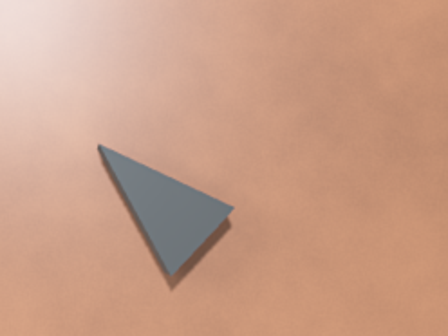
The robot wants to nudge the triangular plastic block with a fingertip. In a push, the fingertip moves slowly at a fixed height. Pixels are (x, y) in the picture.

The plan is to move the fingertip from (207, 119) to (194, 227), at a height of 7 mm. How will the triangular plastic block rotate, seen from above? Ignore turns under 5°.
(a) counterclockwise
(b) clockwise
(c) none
b
